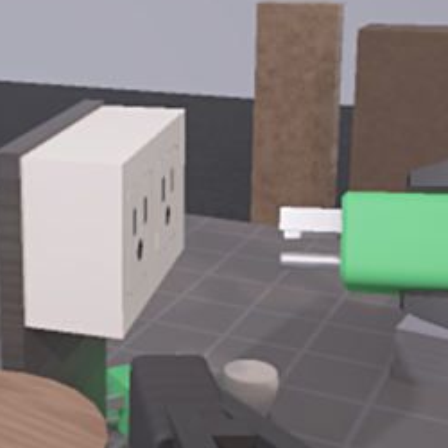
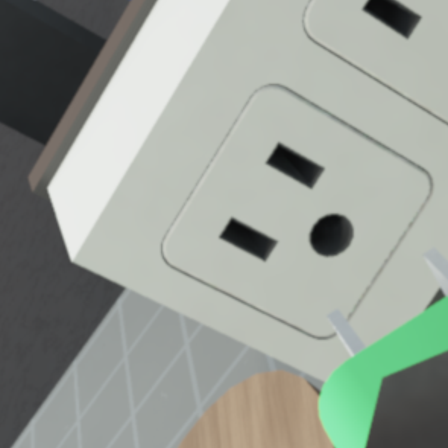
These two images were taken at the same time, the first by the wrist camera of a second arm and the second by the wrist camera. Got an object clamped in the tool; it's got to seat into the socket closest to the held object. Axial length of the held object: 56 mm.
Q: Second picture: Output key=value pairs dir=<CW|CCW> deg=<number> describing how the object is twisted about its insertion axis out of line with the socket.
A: dir=CW deg=27
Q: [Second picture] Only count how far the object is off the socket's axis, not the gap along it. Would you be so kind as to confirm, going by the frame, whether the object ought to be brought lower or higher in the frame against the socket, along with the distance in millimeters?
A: Lower, 1.8 mm
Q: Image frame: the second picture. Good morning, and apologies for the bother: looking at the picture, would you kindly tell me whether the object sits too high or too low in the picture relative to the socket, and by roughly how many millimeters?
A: Too high, by 1.8 mm
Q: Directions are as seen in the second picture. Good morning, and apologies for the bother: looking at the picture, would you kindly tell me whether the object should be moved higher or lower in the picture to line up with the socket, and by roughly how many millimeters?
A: Lower, by 1.8 mm
